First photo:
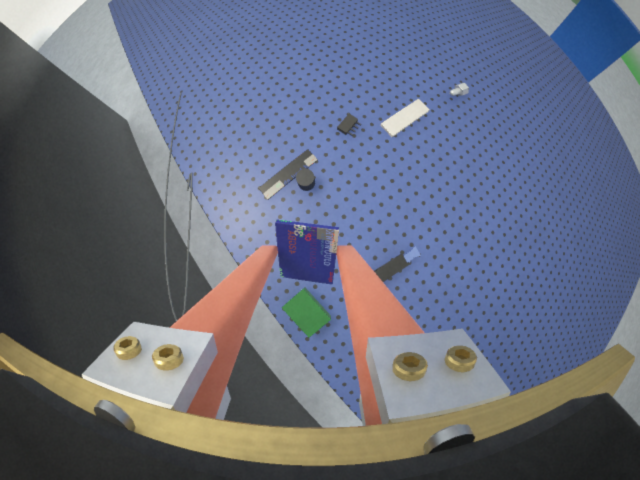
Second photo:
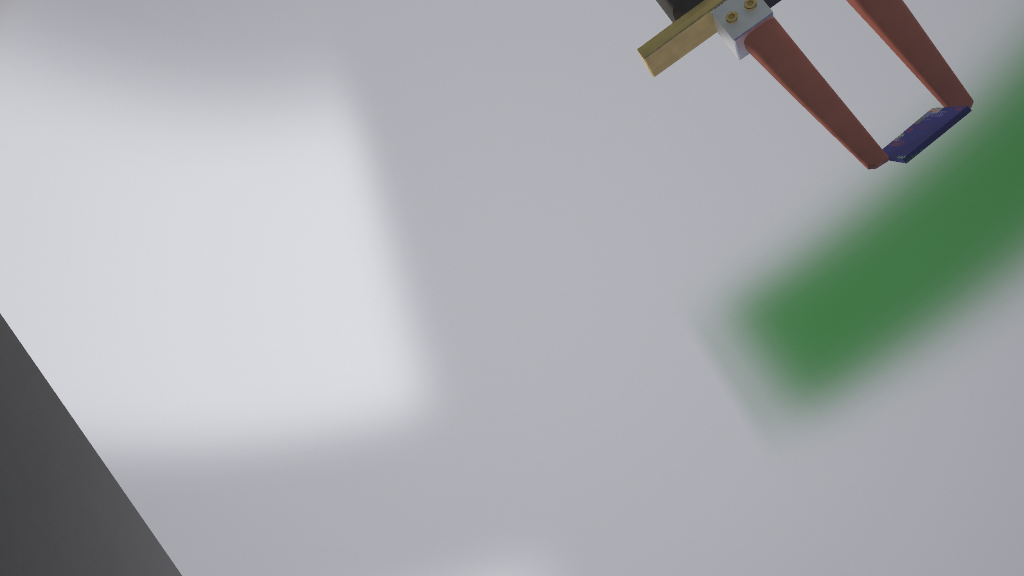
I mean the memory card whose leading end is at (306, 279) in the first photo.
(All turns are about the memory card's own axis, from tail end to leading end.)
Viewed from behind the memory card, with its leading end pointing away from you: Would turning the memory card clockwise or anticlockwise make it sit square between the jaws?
anticlockwise
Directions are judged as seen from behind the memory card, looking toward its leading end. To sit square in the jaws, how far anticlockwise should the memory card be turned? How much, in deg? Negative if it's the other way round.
9
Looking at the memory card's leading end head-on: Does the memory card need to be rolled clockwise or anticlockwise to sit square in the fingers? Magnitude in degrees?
9° clockwise
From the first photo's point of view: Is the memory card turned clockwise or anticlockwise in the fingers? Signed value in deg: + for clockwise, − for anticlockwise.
9
